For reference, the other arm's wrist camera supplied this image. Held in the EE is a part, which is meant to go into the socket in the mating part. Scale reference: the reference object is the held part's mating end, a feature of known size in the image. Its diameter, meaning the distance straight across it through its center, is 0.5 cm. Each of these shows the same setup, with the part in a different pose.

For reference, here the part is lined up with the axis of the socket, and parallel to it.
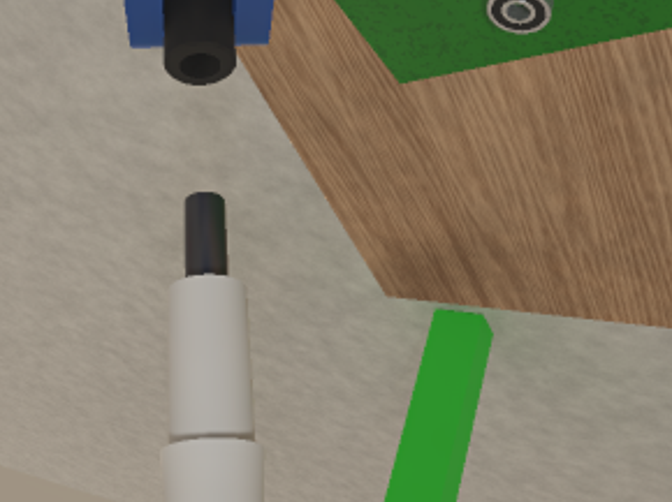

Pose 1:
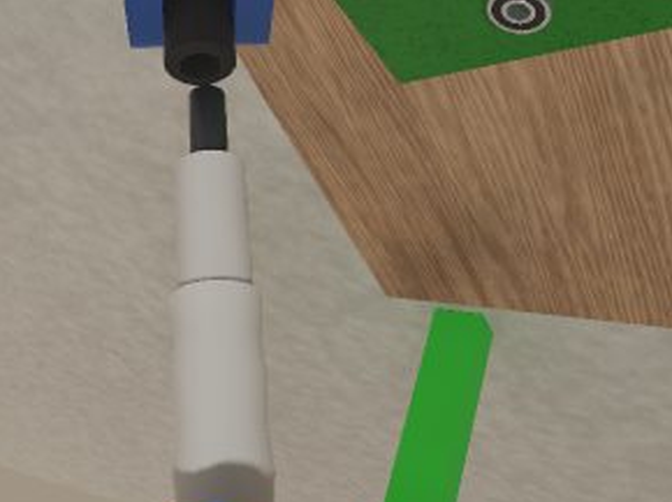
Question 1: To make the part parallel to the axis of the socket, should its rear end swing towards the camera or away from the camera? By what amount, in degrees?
0°
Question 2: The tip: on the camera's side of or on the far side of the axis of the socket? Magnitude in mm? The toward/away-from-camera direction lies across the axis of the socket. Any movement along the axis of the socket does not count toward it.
Far side, 3.4 mm
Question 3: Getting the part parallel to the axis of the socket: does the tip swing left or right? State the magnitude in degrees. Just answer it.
0°
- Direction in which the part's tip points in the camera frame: [-0.03, -0.83, 0.56]

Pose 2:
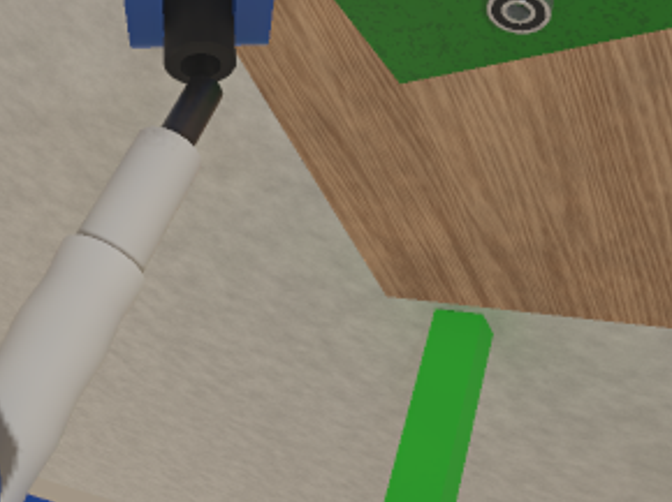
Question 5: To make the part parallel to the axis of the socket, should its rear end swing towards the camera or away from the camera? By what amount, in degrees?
Away, 6°
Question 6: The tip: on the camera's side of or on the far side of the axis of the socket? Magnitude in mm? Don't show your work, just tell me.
Far side, 1.0 mm
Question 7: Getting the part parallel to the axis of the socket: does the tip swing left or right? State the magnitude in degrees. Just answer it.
Left, 26°
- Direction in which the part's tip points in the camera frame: [0.41, -0.71, 0.58]

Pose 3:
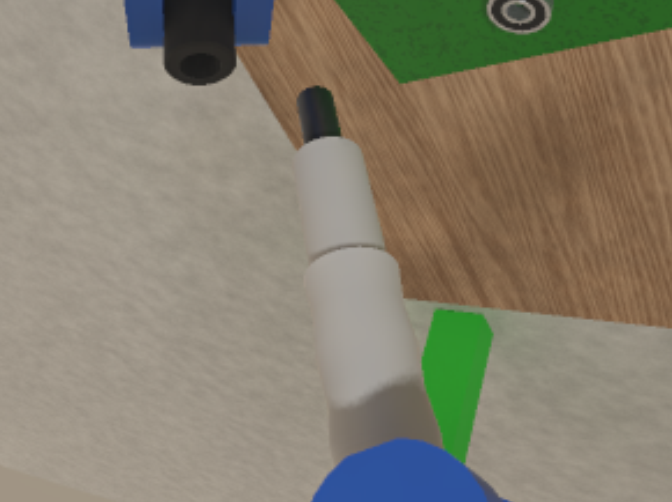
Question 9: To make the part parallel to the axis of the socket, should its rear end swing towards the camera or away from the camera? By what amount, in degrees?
Away, 12°
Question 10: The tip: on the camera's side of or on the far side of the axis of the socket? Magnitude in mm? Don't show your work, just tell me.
Far side, 5.6 mm
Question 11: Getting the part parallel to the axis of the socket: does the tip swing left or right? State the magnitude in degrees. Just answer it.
Right, 3°
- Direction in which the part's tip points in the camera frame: [-0.05, -0.70, 0.72]

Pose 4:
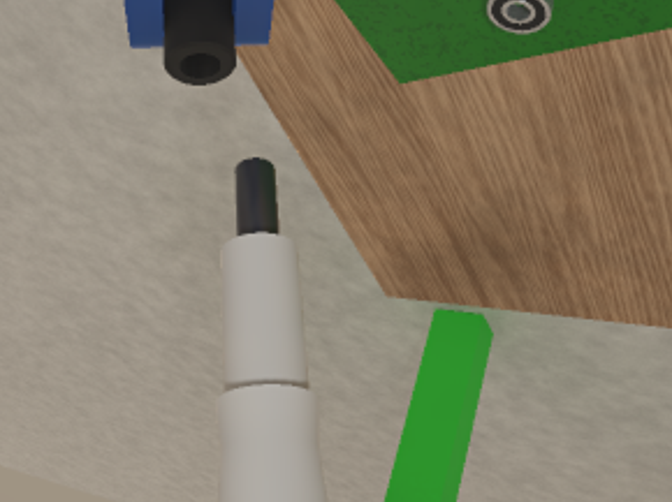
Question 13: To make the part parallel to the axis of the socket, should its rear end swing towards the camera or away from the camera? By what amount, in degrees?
Away, 3°
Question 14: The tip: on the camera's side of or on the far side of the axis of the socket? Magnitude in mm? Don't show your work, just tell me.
Far side, 0.3 mm
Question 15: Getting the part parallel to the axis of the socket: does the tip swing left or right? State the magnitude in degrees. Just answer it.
Left, 1°
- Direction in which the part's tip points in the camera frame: [-0.01, -0.80, 0.60]

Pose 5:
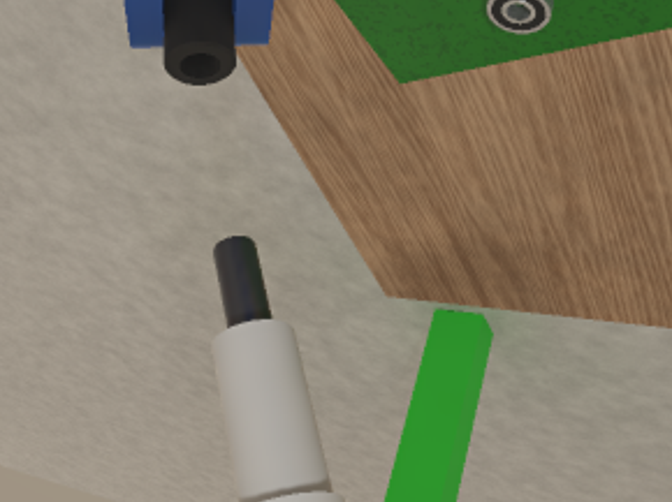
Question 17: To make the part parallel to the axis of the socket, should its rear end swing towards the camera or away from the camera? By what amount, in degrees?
Away, 5°
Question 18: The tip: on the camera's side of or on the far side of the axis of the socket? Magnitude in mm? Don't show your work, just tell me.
Camera's side, 2.0 mm
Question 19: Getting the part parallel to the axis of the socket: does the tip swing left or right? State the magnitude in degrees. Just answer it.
Right, 8°
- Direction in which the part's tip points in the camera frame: [-0.15, -0.76, 0.63]

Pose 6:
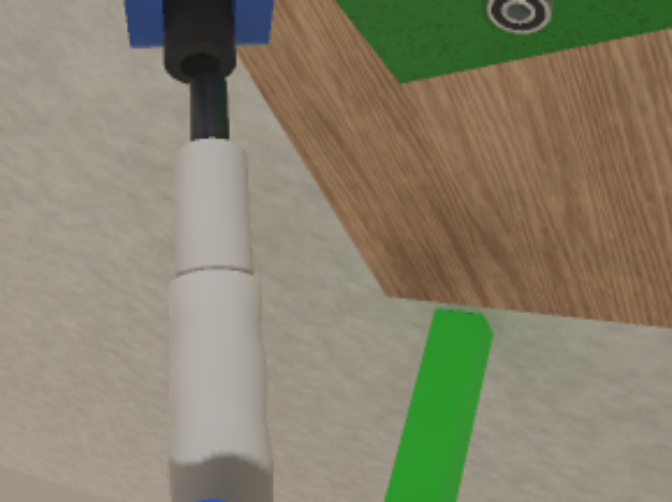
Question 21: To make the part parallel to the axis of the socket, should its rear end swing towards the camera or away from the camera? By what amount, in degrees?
0°
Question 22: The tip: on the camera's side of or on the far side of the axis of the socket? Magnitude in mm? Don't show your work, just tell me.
Far side, 0.5 mm
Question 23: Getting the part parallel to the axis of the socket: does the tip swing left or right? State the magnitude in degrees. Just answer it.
0°
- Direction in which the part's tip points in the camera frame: [-0.02, -0.82, 0.56]

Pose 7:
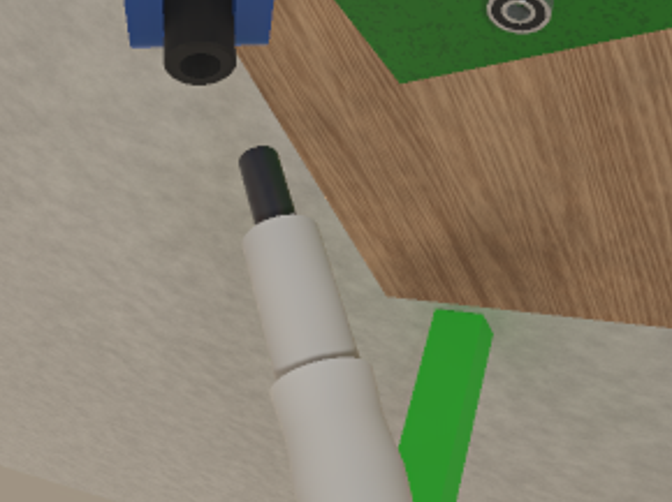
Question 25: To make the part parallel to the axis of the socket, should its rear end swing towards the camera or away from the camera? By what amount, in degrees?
Away, 6°
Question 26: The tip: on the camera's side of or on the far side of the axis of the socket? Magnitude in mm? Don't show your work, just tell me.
Camera's side, 1.3 mm
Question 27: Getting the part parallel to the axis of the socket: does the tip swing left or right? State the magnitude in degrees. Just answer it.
Right, 9°
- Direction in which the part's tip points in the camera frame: [-0.18, -0.75, 0.63]
